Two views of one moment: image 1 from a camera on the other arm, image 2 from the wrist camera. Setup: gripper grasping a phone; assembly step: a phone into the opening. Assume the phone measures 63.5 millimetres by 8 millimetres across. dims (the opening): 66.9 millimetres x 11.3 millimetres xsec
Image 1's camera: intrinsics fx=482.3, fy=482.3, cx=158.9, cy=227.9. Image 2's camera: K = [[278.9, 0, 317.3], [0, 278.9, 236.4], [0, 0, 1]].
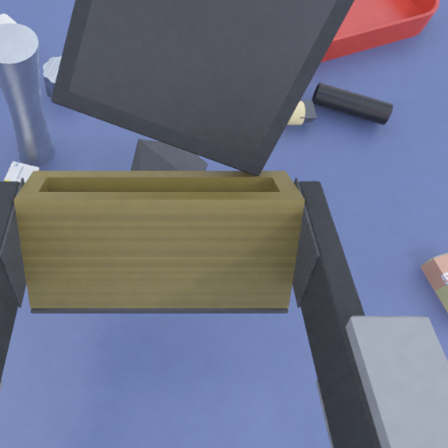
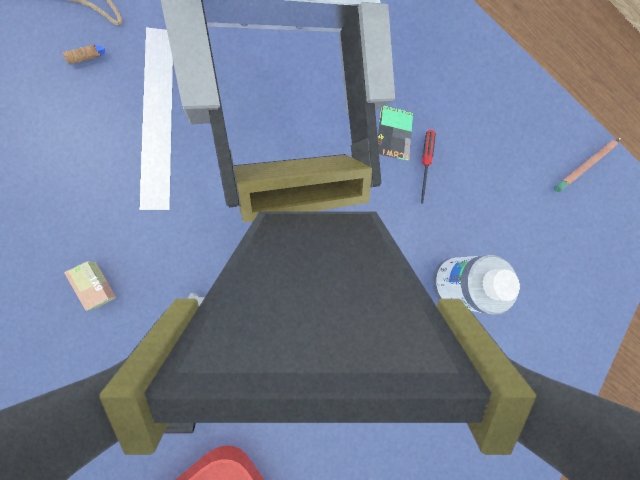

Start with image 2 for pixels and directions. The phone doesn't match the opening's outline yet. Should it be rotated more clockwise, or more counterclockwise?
It should be rotated more counterclockwise.
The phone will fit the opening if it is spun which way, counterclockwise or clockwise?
counterclockwise
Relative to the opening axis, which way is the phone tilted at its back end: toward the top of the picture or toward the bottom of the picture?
Up
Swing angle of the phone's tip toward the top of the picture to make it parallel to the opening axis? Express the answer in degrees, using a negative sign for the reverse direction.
7
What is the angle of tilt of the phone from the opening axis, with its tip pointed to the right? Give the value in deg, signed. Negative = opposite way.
20
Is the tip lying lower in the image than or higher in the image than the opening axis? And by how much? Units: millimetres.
Lower, 9.6 mm
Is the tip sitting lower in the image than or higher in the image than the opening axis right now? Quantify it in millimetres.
Lower, 9.6 mm
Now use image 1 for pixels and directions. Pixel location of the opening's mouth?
(159, 184)
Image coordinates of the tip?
(158, 136)
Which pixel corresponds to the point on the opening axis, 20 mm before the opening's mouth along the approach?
(159, 114)
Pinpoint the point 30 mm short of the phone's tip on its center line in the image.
(197, 35)
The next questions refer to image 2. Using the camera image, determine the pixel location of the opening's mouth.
(310, 194)
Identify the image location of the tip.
(317, 217)
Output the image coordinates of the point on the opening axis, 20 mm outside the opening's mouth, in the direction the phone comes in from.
(323, 207)
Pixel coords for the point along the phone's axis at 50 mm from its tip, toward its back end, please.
(317, 259)
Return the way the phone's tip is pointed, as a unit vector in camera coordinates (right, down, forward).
[0.00, -0.39, 0.92]
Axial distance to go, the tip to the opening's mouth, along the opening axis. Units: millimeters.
11.3 mm
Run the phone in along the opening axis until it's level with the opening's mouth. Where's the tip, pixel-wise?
(311, 210)
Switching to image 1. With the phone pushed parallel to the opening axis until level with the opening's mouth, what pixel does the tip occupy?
(158, 172)
